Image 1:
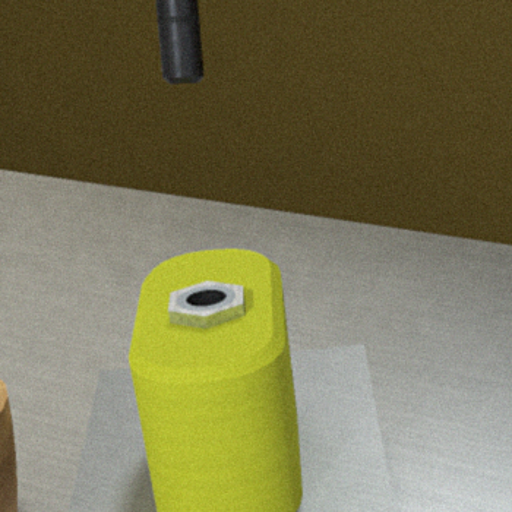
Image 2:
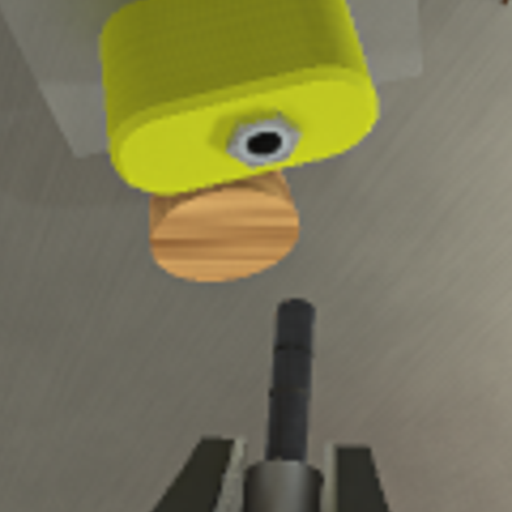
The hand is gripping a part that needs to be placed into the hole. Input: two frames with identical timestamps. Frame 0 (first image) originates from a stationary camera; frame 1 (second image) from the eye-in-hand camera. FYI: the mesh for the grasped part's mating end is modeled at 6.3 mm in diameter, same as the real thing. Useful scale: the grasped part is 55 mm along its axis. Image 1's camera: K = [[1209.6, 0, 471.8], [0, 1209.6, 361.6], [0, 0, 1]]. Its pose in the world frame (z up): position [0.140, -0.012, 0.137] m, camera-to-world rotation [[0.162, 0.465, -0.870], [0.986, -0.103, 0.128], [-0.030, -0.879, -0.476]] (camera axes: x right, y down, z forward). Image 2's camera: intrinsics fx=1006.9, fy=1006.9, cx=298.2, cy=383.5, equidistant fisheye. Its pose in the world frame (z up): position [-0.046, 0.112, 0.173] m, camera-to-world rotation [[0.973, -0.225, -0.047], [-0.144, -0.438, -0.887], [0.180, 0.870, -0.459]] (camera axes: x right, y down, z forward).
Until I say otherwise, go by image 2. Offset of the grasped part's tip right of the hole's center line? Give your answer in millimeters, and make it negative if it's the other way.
-0.5
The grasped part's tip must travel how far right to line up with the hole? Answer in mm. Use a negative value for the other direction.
0.5
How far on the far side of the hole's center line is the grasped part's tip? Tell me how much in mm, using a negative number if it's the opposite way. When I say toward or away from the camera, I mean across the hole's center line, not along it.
-1.4
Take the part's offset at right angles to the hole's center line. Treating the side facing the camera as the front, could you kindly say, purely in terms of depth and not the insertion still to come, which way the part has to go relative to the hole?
Toward the back
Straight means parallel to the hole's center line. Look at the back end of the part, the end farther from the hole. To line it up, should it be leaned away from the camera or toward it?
Away
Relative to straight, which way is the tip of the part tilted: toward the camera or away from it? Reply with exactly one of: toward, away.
away
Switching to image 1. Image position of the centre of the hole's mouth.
[206, 298]
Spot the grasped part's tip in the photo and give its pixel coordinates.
[184, 83]
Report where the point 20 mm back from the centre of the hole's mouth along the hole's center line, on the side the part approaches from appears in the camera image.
[189, 186]
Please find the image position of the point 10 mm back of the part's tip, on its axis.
[178, 16]
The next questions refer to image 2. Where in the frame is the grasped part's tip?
[296, 305]
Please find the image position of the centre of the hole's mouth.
[264, 143]
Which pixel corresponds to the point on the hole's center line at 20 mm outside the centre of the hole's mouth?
[282, 228]
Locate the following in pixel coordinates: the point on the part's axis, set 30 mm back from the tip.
[284, 475]
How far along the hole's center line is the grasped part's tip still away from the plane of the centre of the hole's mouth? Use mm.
36.6 mm
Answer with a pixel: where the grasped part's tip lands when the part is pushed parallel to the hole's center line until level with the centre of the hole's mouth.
[260, 139]
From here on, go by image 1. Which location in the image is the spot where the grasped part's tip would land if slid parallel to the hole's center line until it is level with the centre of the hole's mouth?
[215, 296]
